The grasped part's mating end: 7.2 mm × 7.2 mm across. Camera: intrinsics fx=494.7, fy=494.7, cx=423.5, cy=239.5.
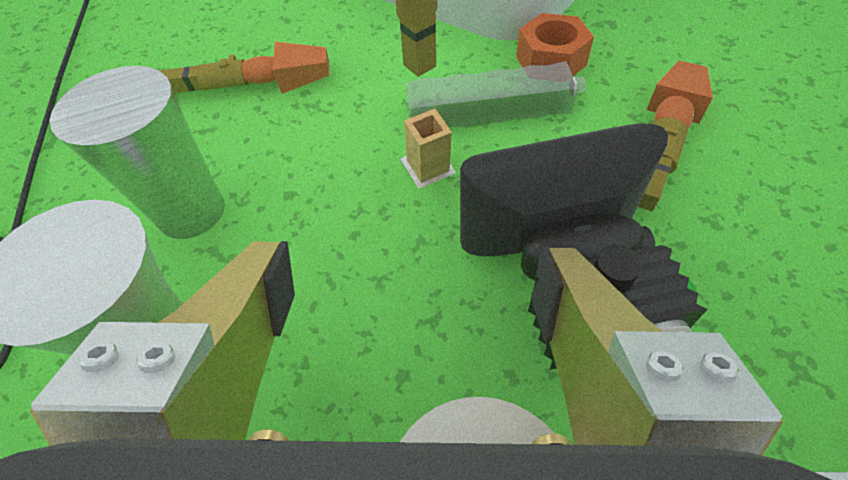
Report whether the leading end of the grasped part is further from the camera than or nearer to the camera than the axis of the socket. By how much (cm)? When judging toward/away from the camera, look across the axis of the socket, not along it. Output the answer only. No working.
Further, 0.5 cm
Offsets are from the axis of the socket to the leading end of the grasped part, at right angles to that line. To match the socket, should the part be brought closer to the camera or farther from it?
Closer
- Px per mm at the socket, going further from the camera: 2.4
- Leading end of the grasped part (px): (419, 66)
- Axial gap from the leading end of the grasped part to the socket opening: 2.0 cm
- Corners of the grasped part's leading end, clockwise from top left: (402, 65), (421, 55), (437, 67), (417, 77)
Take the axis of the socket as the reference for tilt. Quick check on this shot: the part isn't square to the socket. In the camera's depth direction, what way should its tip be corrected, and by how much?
Away from the camera, 4°
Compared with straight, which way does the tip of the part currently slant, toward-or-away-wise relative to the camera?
Toward the camera
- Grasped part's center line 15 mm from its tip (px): (417, 19)
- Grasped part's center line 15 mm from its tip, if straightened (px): (418, 22)
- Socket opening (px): (427, 126)
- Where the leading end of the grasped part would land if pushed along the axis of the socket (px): (420, 113)
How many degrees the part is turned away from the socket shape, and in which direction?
12° counterclockwise
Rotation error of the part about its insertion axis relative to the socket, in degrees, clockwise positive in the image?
-12
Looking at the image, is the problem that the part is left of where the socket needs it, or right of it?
It's left of it.
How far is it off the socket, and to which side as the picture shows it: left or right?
2 mm to the left
